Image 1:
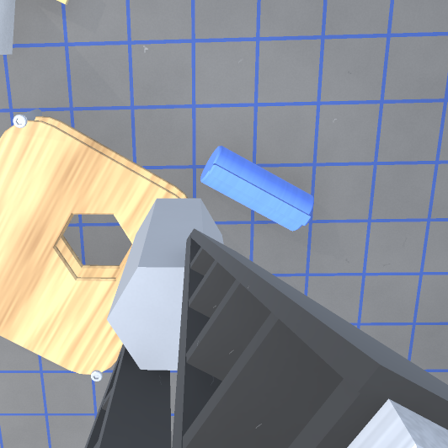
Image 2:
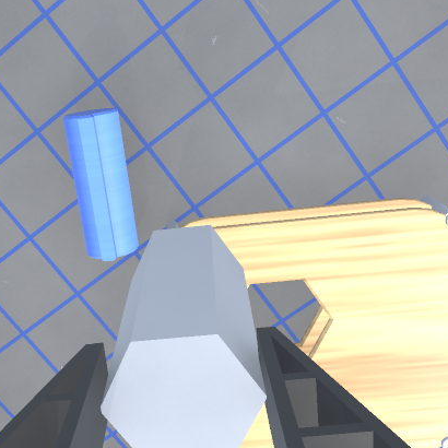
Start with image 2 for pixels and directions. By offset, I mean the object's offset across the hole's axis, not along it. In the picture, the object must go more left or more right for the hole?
More right
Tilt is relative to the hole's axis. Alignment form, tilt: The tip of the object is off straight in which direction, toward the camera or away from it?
The tip is off straight by 1.8° toward the camera.
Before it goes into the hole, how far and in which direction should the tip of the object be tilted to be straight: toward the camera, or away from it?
1.8° away from the camera
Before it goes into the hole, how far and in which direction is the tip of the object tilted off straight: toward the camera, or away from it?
1.8° toward the camera
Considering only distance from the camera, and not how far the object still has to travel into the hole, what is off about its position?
It is too close to the camera
